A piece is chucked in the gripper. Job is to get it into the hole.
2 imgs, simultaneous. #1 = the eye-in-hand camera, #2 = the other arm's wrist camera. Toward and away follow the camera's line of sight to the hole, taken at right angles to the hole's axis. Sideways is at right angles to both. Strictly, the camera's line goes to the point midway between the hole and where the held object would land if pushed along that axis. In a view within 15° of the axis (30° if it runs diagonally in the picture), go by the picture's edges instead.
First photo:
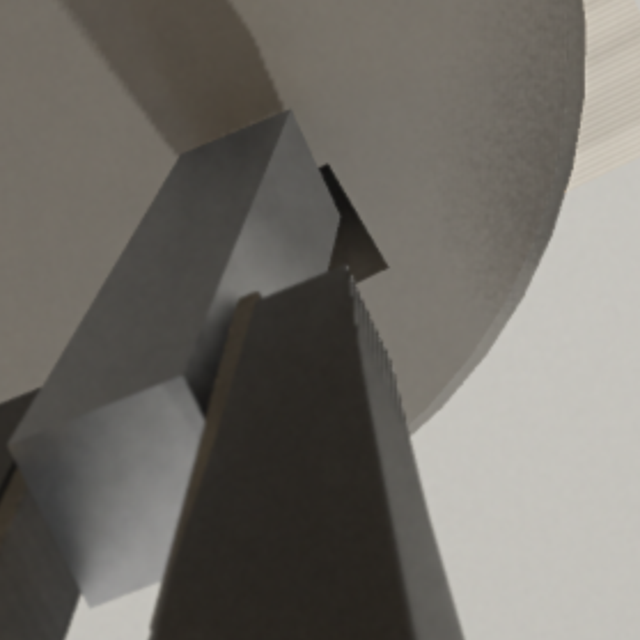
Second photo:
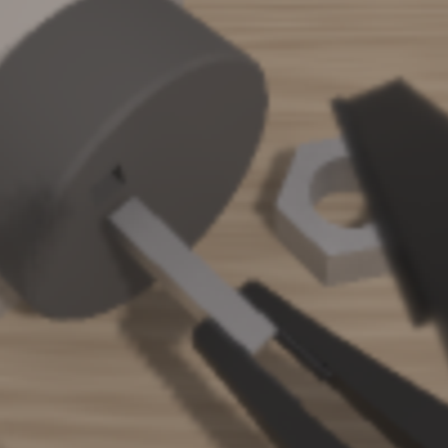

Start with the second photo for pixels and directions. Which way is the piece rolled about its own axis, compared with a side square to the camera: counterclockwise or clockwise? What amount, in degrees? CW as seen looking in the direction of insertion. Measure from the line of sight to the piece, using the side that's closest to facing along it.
Hard to tell from this view: probably between 35° clockwise and 25° counterclockwise. A closer look or another angle would help.
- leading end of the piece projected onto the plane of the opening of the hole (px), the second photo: (109, 204)
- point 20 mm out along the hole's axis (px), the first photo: (296, 398)
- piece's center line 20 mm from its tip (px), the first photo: (218, 289)
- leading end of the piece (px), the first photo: (260, 185)
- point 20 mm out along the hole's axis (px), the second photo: (169, 240)
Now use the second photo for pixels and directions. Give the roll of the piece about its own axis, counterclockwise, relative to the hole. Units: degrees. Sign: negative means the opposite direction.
-4
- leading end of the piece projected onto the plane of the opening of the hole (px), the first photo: (262, 161)
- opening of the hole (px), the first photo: (300, 244)
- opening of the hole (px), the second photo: (107, 187)
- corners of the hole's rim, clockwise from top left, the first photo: (211, 220), (328, 162), (389, 267), (274, 323)
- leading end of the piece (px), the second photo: (120, 214)
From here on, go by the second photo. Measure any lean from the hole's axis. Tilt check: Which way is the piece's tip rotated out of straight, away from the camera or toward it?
The tip is rotated 9° toward the camera.
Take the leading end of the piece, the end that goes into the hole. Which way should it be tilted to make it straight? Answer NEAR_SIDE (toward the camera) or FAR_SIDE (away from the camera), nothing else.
FAR_SIDE
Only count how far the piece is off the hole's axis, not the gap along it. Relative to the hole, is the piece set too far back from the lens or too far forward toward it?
Too far back from the lens, 6 mm.
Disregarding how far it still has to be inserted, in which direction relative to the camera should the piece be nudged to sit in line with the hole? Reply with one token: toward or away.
toward
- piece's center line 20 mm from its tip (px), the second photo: (182, 273)
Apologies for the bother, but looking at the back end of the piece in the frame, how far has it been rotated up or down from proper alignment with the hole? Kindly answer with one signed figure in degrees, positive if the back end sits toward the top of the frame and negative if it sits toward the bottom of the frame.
-3°
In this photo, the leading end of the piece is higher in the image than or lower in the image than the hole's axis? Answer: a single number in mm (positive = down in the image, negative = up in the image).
+3
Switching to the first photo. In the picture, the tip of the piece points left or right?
right
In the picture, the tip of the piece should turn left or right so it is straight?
left
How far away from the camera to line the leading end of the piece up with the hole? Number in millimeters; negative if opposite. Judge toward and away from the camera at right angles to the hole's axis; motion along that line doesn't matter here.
+6
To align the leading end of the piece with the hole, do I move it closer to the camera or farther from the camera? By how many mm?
6 mm farther
